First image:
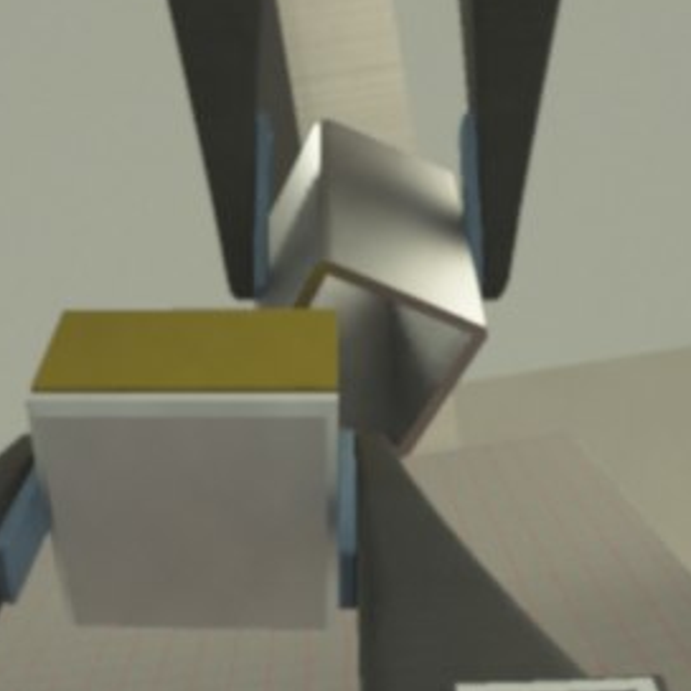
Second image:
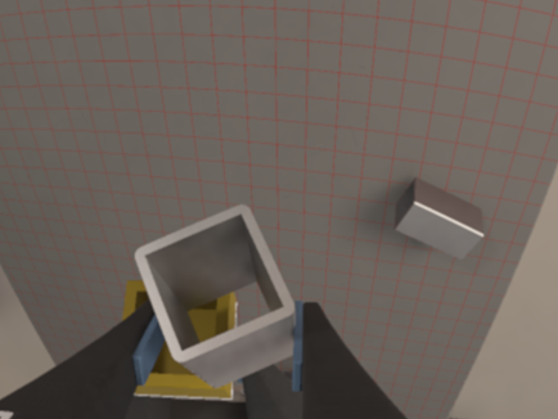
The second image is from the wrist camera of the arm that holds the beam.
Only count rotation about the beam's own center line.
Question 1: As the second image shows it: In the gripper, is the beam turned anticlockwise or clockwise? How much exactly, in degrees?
anticlockwise, 25 degrees

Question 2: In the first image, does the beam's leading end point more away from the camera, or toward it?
toward
